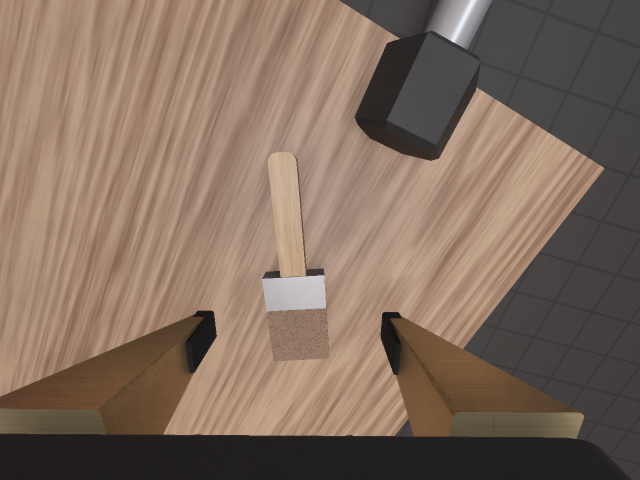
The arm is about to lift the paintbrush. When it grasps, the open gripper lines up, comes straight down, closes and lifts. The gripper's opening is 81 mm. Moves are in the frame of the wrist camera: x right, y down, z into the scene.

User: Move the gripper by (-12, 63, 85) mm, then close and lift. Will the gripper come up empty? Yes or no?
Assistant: Yes

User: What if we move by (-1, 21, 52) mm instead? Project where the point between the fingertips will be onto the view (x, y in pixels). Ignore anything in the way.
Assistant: (302, 329)

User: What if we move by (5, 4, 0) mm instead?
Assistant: (309, 332)

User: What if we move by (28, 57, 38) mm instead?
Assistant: (347, 394)

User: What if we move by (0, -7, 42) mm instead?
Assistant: (303, 291)

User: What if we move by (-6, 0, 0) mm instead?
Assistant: (285, 324)

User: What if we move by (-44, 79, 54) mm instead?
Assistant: (242, 411)

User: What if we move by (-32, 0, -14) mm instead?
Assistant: (222, 335)
